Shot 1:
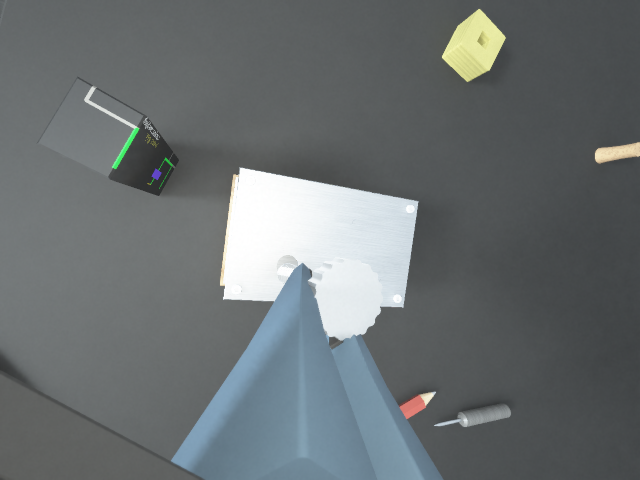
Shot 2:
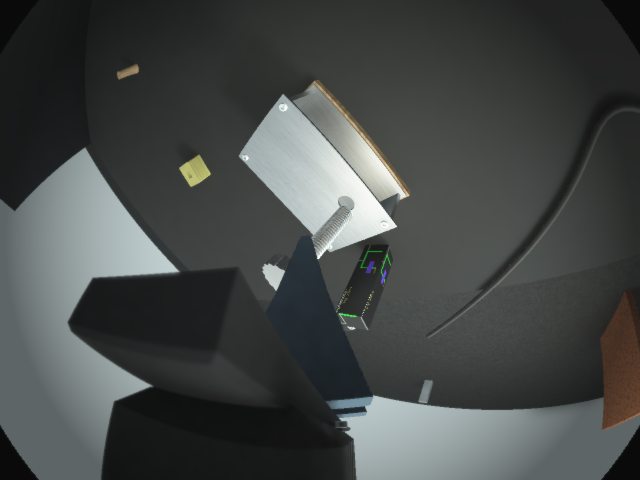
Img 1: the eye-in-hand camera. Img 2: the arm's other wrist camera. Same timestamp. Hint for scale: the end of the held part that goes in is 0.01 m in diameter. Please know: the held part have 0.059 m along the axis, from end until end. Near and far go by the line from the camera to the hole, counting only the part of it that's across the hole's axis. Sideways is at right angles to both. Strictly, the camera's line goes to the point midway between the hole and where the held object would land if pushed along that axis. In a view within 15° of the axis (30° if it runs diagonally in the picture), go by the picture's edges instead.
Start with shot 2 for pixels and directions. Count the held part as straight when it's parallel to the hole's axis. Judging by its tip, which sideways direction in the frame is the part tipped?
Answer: Right
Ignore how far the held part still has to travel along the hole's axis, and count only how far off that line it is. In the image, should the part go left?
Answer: Yes
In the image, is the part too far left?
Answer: No
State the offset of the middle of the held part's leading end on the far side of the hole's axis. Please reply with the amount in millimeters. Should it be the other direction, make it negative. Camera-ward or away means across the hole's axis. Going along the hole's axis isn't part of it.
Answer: -1.4
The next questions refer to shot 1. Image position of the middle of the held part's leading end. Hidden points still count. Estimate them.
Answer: (286, 273)
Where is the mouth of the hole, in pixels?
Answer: (287, 265)
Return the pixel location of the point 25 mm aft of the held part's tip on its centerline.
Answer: (306, 281)
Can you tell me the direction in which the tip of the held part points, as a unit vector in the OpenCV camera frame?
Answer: [-0.42, -0.03, 0.91]
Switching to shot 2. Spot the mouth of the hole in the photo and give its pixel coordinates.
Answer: (346, 203)
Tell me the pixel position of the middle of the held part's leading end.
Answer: (345, 212)
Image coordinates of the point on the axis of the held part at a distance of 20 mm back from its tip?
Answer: (328, 232)
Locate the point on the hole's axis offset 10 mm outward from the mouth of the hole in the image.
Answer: (340, 212)
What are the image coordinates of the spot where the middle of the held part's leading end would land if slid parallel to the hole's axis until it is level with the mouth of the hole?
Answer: (350, 204)
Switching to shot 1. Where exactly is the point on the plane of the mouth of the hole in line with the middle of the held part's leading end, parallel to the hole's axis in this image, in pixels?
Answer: (283, 270)
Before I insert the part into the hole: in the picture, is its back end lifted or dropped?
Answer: Lifted
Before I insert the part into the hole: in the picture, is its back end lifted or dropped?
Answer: Lifted
